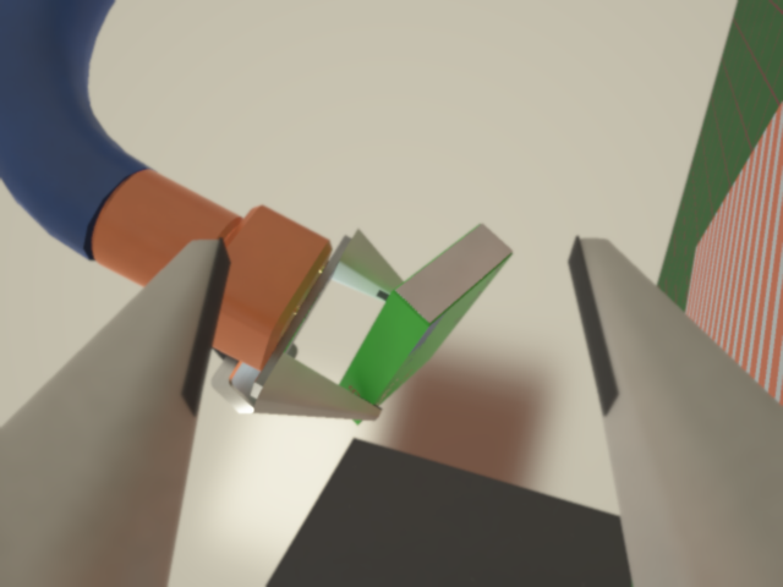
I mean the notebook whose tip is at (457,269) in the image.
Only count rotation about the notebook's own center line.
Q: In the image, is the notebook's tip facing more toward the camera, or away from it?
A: toward

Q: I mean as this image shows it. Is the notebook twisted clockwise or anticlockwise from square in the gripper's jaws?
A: clockwise
